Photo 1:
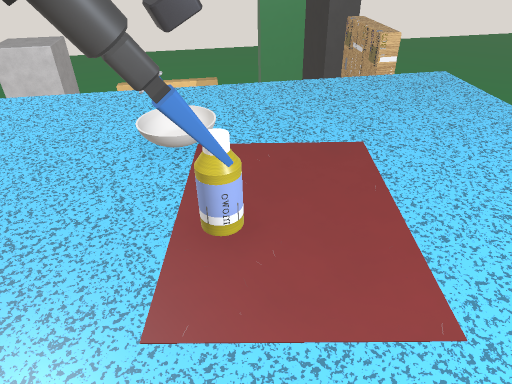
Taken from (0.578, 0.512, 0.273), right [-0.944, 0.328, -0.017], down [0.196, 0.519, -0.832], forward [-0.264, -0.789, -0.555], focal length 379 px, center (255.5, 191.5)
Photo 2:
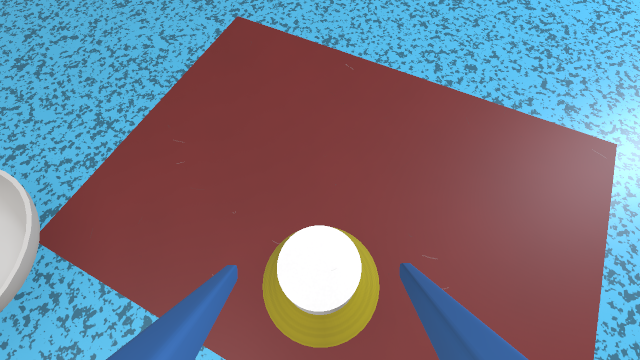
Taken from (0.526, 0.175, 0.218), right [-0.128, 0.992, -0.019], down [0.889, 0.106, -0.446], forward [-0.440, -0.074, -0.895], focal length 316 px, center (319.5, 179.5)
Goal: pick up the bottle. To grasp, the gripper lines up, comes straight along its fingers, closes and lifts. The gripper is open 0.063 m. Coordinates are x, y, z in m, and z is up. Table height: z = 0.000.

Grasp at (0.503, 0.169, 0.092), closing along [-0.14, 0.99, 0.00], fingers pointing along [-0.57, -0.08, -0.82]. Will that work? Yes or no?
Yes
